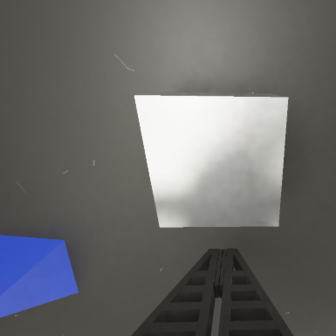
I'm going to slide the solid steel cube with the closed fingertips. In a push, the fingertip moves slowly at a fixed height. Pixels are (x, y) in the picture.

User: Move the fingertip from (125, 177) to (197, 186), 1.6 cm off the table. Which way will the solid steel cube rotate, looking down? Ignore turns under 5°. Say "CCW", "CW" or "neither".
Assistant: CCW
